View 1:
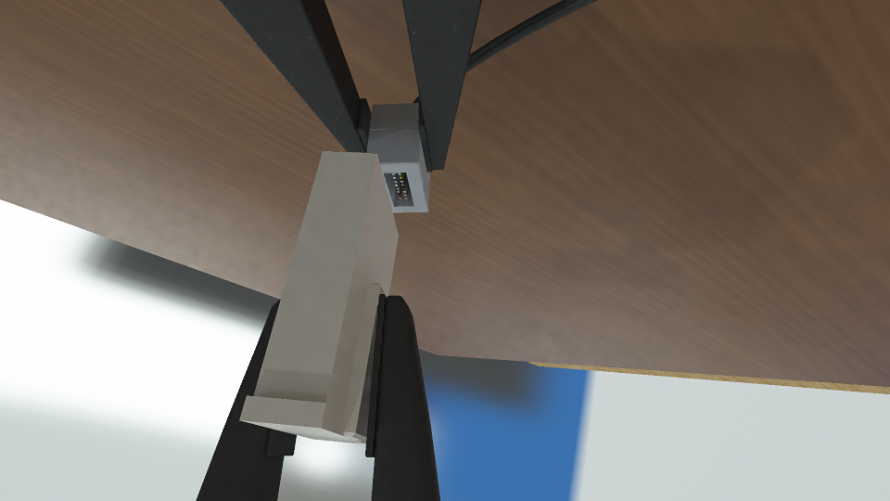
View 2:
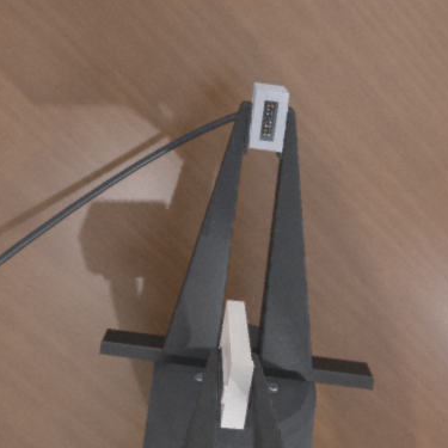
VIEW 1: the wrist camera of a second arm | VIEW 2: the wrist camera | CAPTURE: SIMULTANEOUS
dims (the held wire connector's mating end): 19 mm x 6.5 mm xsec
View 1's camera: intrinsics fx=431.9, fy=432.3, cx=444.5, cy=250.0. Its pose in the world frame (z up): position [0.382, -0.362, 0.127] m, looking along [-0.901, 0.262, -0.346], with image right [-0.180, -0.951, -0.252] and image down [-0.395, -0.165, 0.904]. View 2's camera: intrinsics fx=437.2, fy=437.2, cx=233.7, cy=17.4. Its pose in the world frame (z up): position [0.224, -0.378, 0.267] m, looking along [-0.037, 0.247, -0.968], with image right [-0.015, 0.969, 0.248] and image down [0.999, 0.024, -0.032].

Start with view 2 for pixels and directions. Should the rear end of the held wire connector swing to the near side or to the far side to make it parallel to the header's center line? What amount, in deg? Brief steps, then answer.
If it were straight, the held wire connector would be seen about 35° from end-on
It's seen about 38° from end-on
Its rear end leans 38 - 35 = 3° to the far side, so its leading end points to the near side
So: 3° to the near side

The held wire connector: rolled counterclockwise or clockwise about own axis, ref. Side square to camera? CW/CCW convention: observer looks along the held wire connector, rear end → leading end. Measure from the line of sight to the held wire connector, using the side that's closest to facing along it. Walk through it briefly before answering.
Across its leading end, its midline runs from (223, 323) to (240, 325)
Square to the camera, that would run from (223, 325) to (240, 323)
So it's rolled about 14° clockwise
So: Clockwise

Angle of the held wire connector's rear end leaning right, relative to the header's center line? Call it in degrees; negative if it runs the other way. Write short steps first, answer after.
Leading end at (231, 324)
20 mm back along its center line: (235, 369)
If it were straight, that would be at (231, 366)
The difference has a component of 3.7 px right
At about 3.0 px/mm, that's 3.7 / 3.0 = 1.2 mm
Its rear end leans asin(1.2 / 20) = 3° that way, so its leading end points left
So: +3

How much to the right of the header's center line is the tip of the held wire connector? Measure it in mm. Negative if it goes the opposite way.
-24.2

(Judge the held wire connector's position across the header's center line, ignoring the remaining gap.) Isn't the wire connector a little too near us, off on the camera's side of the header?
No

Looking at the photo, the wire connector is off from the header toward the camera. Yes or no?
No
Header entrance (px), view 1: (399, 190)
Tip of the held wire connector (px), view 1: (366, 197)
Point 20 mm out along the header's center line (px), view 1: (395, 245)
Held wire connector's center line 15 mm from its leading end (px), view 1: (344, 300)
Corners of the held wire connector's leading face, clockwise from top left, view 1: (323, 148), (377, 151), (398, 233), (357, 230)
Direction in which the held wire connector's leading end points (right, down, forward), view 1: [0.09, -0.88, 0.46]
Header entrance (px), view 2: (269, 121)
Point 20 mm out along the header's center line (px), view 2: (272, 131)
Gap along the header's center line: 46.2 mm
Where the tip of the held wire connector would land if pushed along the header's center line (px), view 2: (232, 257)

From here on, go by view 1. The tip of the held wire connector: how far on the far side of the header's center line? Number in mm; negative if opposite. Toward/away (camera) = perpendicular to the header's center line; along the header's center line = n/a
-68.3

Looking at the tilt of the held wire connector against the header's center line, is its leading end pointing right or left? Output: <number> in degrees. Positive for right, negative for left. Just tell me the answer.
+4

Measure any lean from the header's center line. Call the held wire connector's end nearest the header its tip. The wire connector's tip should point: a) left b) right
a
